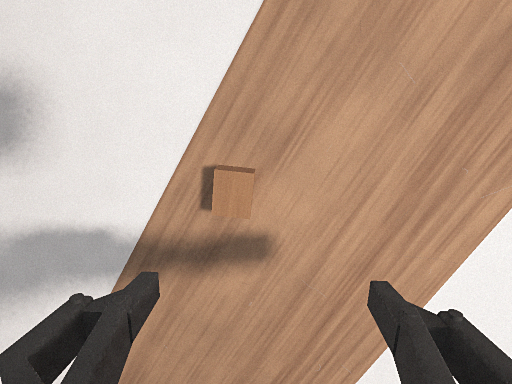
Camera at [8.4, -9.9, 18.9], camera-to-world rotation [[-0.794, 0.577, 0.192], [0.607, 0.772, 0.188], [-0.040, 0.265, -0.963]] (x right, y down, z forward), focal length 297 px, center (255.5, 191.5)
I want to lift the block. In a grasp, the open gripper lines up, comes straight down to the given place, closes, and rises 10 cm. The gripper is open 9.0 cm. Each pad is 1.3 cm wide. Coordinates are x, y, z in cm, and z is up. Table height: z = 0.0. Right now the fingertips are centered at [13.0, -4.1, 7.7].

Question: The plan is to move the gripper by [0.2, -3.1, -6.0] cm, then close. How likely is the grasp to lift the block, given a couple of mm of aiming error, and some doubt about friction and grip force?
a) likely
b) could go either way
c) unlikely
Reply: b
